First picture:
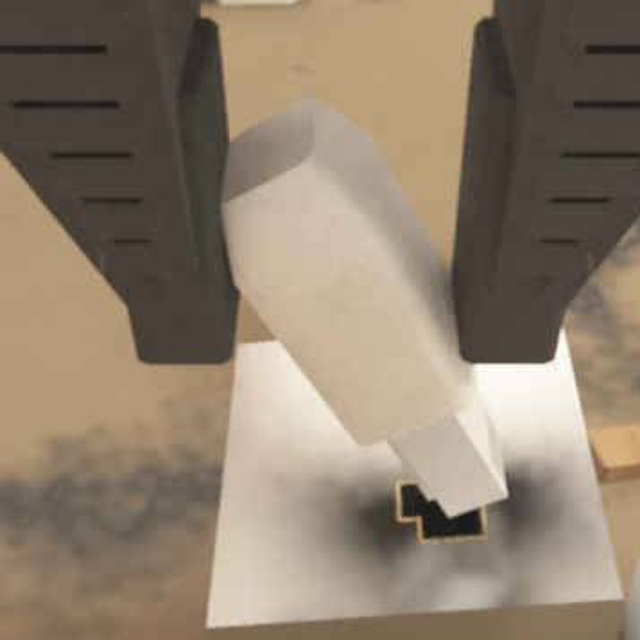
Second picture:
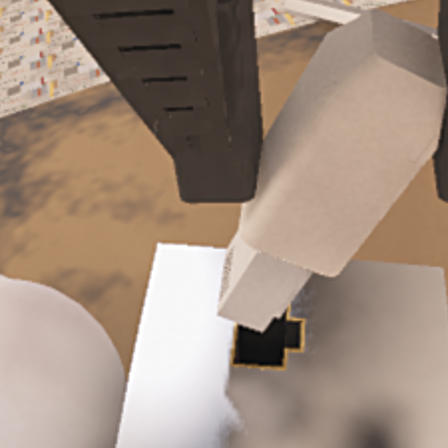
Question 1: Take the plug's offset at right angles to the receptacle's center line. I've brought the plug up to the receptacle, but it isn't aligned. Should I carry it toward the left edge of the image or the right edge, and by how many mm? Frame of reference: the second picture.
The right edge, 2.8 mm

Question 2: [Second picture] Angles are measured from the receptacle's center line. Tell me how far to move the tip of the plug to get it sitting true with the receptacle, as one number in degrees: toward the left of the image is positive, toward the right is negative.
-21.8°

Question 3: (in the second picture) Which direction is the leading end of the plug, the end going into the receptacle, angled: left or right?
left

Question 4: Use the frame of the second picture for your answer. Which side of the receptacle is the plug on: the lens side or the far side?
the far side

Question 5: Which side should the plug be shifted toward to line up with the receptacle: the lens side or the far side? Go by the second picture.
the lens side
